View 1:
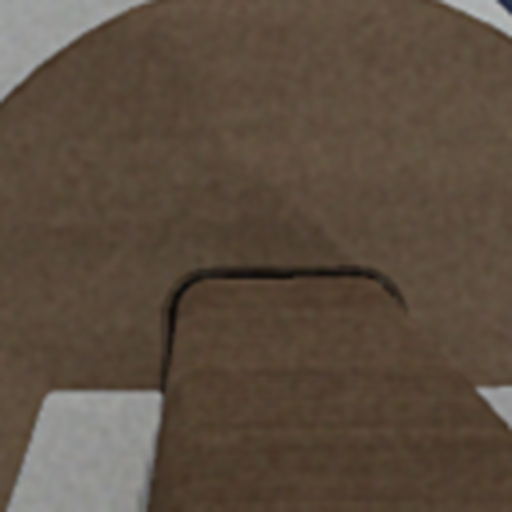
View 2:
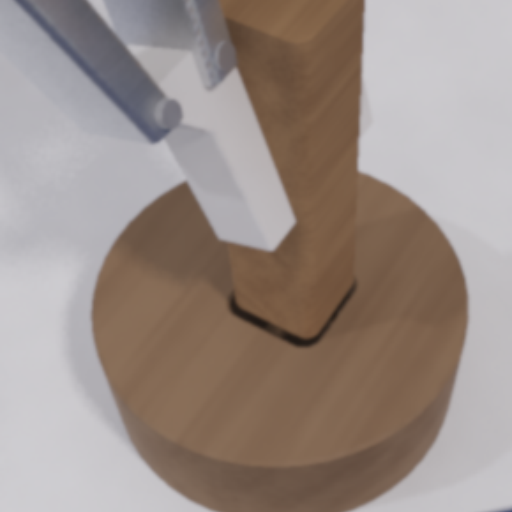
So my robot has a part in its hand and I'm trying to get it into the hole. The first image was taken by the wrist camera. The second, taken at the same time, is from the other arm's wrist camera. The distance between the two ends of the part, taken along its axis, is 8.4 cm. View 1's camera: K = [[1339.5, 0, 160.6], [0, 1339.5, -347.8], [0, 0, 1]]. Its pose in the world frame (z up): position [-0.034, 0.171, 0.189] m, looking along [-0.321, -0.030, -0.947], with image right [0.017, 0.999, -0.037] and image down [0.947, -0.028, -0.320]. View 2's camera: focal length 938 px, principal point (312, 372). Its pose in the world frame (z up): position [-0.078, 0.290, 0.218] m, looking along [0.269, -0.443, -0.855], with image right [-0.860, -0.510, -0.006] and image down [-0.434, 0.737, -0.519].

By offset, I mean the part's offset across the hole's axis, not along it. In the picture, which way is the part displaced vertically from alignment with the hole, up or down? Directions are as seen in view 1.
Up
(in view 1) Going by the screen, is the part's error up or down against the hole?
The error is up on the screen.
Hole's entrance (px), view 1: (287, 404)
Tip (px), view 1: (289, 399)
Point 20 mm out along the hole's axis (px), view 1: (299, 452)
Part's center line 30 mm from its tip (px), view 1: (310, 480)
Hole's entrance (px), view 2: (292, 293)
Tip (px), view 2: (295, 289)
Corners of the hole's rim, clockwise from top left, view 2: (276, 239), (361, 278), (309, 351), (222, 307)
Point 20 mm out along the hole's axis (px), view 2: (290, 240)
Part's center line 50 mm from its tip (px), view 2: (288, 135)
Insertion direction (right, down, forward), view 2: [0.01, 0.52, 0.86]
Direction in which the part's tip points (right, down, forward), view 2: [0.01, 0.52, 0.85]
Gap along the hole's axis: 2.5 mm
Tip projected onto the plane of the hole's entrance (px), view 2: (295, 295)
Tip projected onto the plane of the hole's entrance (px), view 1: (288, 394)
